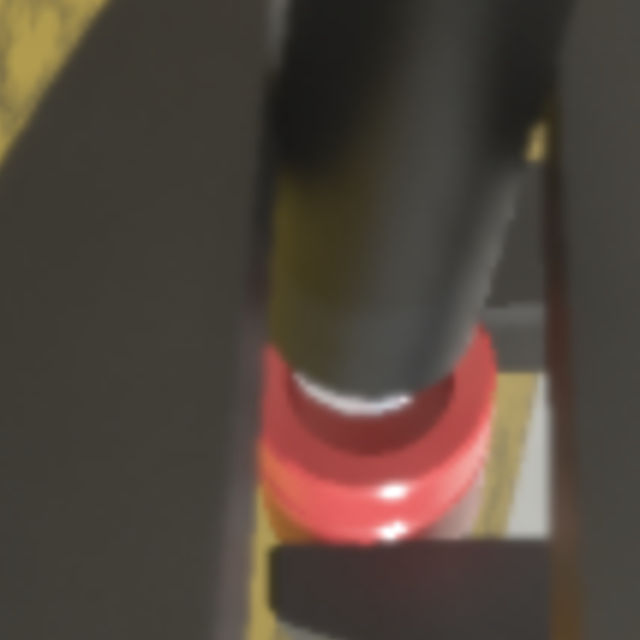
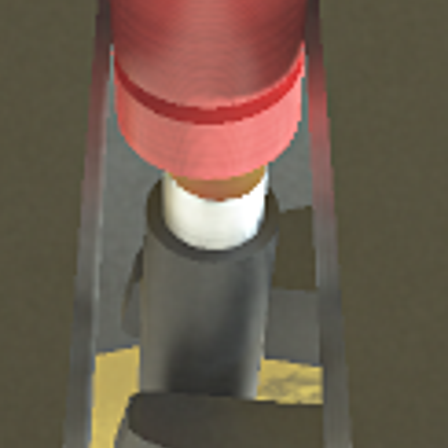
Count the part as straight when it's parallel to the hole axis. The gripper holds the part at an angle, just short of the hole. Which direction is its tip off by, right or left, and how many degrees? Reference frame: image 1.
Left, 5 degrees
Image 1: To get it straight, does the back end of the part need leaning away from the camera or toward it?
Toward the camera
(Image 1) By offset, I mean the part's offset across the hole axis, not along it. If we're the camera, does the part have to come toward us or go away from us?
away from us
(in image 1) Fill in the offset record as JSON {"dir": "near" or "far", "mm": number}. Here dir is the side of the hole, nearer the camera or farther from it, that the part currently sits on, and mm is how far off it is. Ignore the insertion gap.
{"dir": "near", "mm": 0.7}
